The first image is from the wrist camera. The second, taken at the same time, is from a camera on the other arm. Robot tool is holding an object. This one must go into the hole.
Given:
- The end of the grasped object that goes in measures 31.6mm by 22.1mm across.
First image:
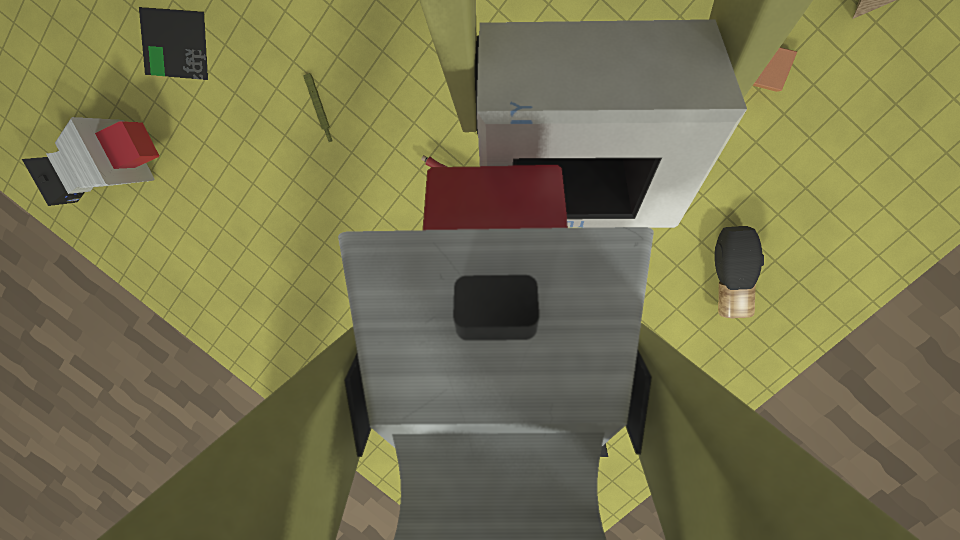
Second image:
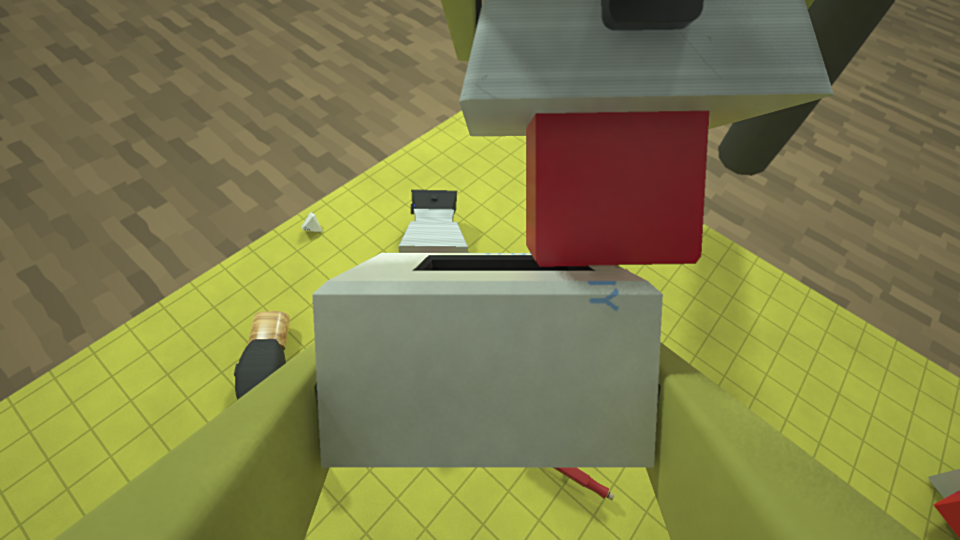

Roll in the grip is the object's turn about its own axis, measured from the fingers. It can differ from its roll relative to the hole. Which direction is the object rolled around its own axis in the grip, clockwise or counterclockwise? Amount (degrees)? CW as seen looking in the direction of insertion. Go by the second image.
0°
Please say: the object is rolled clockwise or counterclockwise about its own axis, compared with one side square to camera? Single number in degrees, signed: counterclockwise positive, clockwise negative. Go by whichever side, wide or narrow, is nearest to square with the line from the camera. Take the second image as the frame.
14
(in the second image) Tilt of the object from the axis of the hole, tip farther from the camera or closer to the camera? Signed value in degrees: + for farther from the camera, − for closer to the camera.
1
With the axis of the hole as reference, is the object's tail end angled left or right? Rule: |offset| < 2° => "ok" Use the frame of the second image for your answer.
ok
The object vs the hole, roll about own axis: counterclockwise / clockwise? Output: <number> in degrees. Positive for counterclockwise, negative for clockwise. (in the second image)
0
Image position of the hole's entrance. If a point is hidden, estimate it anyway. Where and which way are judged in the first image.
(579, 191)
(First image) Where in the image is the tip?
(494, 193)
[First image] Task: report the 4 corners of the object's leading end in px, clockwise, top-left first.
(431, 167), (557, 164), (549, 216), (440, 218)
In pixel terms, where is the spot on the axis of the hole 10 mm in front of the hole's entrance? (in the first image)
(582, 223)
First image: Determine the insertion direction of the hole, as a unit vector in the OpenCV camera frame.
[0.01, -0.88, 0.48]
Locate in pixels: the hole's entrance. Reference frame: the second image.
(502, 262)
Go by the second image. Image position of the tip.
(604, 257)
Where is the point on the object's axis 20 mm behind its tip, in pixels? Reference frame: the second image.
(606, 162)
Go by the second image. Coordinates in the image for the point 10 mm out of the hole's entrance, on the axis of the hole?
(502, 215)
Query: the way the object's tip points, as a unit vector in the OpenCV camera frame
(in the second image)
[0.02, 0.99, 0.16]
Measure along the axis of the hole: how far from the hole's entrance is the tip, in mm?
1.1 mm
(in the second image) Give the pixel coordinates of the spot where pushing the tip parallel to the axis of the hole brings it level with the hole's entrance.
(604, 262)
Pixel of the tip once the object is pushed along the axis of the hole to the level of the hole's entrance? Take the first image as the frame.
(494, 190)
